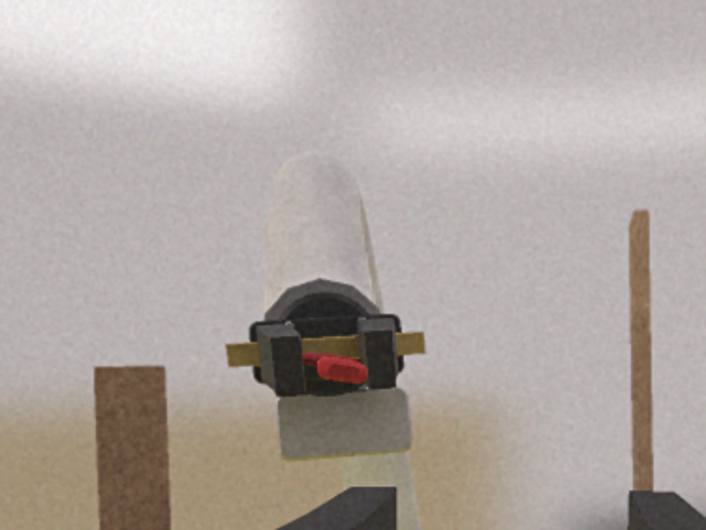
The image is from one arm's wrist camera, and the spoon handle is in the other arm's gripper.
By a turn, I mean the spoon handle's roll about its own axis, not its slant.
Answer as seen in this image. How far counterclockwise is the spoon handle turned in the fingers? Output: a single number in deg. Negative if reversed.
-13
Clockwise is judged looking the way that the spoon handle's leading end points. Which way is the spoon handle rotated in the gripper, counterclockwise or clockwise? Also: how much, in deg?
Counterclockwise, 13°
